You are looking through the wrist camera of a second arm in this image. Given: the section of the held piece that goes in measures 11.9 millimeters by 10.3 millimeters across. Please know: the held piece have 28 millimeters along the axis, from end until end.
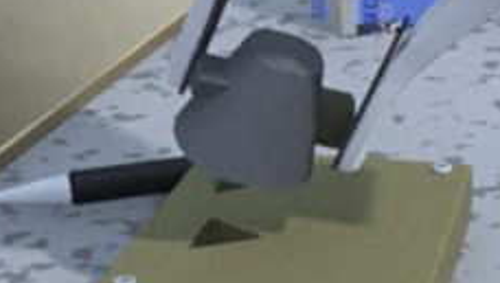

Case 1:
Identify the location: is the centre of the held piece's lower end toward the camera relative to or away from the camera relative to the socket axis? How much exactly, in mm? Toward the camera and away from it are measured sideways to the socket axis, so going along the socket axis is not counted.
toward, 0.9 mm
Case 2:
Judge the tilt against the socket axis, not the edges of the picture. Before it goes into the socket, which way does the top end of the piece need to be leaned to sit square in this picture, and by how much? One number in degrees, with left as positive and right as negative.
21°
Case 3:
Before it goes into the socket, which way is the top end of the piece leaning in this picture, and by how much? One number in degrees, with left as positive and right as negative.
-21°
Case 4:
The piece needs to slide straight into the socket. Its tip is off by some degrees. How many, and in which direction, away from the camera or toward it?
18 degrees, away from the camera.
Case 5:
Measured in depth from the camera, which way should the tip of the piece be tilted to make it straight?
Toward the camera
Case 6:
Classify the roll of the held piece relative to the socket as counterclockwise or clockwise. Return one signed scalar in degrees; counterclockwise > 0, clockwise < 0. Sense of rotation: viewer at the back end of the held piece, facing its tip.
24
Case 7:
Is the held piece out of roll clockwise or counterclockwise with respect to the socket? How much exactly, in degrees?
counterclockwise, 24 degrees
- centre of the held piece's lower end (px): [229, 176]
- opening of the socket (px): [220, 233]
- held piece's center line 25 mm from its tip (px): [279, 67]
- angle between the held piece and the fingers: 0 degrees
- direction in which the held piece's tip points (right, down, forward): [-0.39, 0.78, 0.50]
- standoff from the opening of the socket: 11.4 mm
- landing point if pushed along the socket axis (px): [232, 235]
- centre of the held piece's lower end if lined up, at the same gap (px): [217, 174]
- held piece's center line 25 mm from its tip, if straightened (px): [224, 41]
